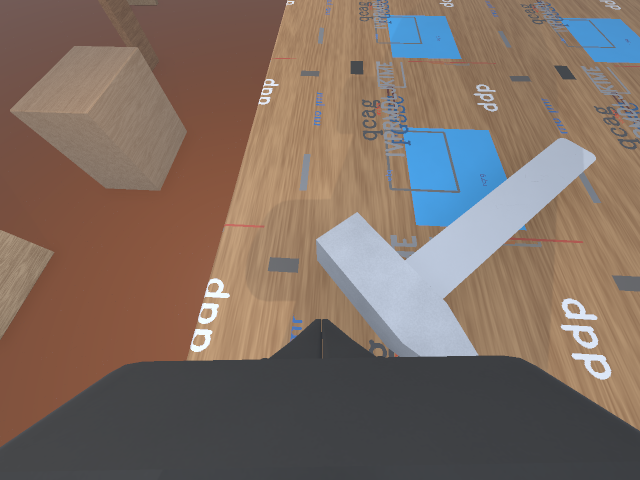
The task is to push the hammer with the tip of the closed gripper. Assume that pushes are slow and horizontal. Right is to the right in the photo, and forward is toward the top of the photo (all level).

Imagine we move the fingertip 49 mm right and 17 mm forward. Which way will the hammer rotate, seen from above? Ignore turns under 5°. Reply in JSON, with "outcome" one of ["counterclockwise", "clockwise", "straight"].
{"outcome": "straight"}
